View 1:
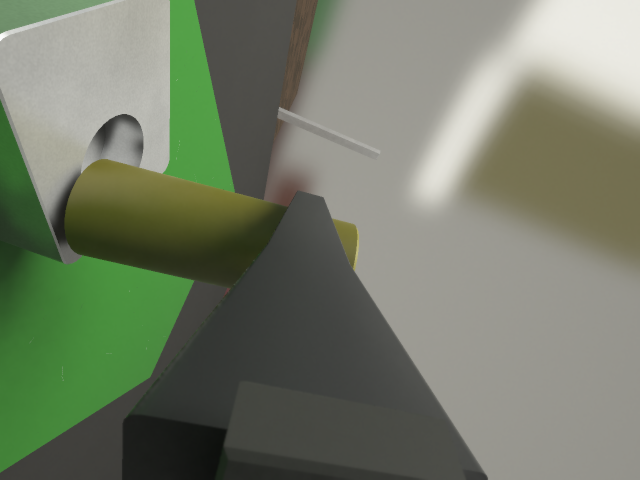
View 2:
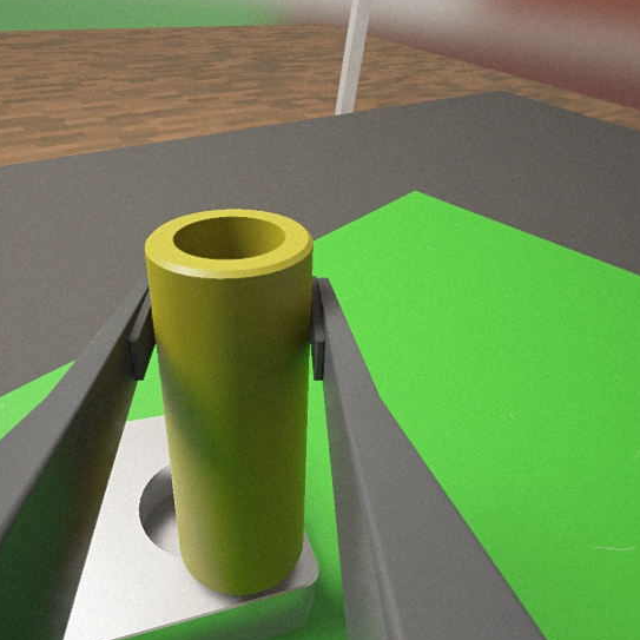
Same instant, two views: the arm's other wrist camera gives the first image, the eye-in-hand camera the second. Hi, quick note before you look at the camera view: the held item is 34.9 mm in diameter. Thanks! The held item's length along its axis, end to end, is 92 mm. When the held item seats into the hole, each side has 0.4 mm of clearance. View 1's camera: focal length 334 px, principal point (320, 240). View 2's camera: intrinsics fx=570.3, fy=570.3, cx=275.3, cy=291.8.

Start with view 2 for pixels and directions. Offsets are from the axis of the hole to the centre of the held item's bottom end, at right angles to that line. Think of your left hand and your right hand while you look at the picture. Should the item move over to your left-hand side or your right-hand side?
It should move over to the left-hand side.
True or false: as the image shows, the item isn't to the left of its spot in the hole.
True
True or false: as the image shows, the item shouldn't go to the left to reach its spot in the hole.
False
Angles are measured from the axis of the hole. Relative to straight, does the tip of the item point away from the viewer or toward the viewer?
toward
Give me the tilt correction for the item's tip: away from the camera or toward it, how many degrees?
Away from the camera, 5°
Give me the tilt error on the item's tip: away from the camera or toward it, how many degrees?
Toward the camera, 5°
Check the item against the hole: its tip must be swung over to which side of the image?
Left
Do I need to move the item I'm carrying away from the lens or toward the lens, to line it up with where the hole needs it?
I need to move it away from the lens.
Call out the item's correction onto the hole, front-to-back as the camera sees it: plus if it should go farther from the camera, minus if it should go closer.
+12 mm
